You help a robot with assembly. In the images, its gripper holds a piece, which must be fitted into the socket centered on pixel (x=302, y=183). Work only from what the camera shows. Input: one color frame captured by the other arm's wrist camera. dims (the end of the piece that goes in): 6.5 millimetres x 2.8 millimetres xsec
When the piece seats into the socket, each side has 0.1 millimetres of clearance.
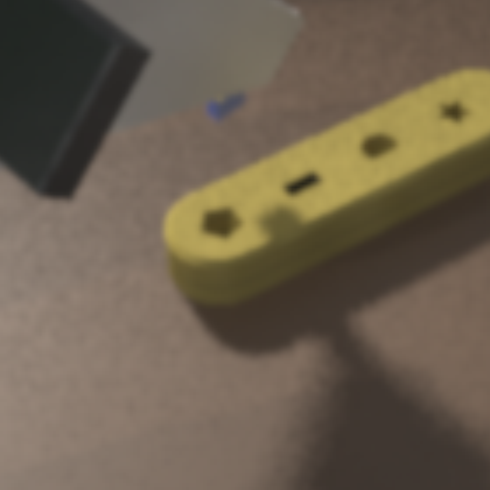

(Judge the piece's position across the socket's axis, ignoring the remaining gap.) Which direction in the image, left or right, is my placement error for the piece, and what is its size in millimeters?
Left, 12.5 mm
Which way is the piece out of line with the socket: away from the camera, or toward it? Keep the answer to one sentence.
It is out of line away from the camera.
